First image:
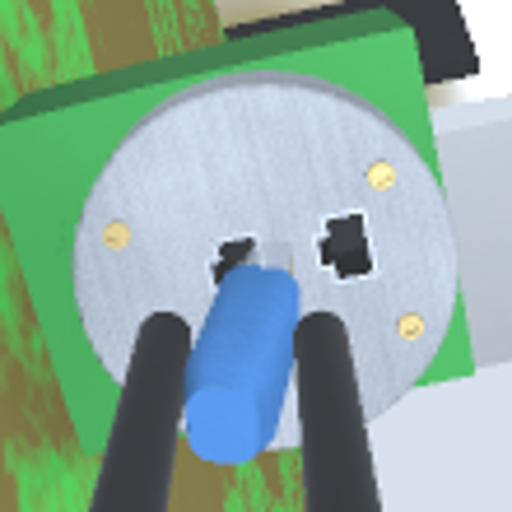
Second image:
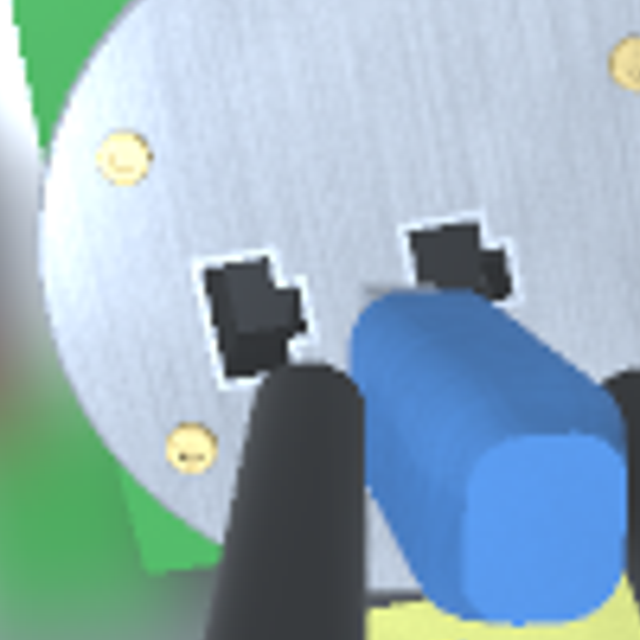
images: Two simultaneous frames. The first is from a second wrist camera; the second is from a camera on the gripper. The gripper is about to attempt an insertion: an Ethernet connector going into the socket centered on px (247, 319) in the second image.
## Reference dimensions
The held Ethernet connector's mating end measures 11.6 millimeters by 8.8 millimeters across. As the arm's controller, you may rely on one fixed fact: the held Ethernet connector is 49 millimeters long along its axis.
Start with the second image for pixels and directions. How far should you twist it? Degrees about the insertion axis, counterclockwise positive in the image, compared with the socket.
+13
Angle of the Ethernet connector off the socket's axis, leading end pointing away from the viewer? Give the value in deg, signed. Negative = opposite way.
7
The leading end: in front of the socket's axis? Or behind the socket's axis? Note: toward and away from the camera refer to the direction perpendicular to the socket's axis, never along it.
In front
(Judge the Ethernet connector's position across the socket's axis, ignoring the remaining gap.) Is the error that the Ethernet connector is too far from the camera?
No
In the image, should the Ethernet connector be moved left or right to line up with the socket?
Left
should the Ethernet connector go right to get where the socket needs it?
no
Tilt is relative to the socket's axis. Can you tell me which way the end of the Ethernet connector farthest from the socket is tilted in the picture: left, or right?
Right
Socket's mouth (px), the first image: (349, 246)
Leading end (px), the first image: (273, 271)
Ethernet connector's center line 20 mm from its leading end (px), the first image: (256, 324)
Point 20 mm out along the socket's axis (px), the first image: (359, 283)
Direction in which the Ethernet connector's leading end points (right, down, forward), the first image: [0.15, -0.49, 0.86]
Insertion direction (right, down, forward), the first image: [0.00, -0.40, 0.92]
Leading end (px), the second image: (394, 346)
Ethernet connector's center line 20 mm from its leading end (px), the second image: (440, 403)
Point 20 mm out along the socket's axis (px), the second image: (228, 390)
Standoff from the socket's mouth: 10.3 mm
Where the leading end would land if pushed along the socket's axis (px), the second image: (392, 313)
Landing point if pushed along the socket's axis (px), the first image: (273, 253)
